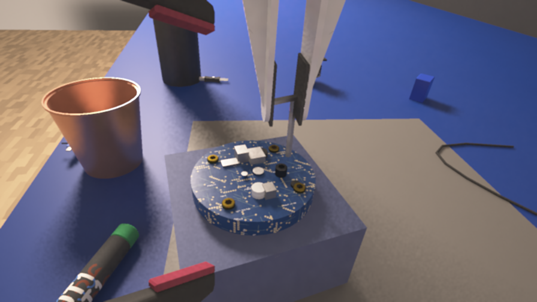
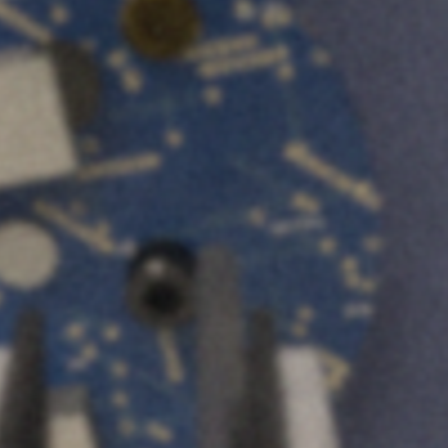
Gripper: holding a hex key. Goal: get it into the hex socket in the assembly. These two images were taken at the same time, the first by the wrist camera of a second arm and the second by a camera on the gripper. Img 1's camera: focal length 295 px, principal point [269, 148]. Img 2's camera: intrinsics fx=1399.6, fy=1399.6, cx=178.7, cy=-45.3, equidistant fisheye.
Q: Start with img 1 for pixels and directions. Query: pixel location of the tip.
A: [288, 155]
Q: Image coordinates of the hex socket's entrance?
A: [281, 166]
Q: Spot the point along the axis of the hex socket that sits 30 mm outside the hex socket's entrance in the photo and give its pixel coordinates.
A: [285, 120]
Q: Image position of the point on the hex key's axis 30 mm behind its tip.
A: [292, 109]
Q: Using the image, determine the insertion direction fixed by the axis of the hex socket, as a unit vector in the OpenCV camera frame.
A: [-0.05, 0.82, 0.57]
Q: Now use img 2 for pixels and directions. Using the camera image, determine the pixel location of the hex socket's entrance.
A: [162, 299]
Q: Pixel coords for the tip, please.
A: [216, 260]
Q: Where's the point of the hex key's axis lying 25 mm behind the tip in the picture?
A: [222, 414]
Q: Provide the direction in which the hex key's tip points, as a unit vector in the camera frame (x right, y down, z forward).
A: [0.01, -0.22, 0.97]
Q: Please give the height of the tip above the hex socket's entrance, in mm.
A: 3.3 mm
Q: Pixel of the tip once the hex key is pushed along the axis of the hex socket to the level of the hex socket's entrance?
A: [216, 243]
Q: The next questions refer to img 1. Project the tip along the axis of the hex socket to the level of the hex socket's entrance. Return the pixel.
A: [287, 160]
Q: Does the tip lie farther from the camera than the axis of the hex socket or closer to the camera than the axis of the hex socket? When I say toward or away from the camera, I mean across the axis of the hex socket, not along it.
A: farther
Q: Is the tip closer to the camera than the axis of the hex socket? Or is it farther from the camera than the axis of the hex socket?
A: farther
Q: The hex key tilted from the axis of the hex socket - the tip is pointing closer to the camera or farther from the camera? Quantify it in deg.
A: closer, 1.0 deg
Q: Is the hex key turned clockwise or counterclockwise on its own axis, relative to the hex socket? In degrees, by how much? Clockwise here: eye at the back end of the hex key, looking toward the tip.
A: Unclear from this view: probably between 3.0 deg clockwise and 25.0 deg counterclockwise. A closer look or another angle would help.
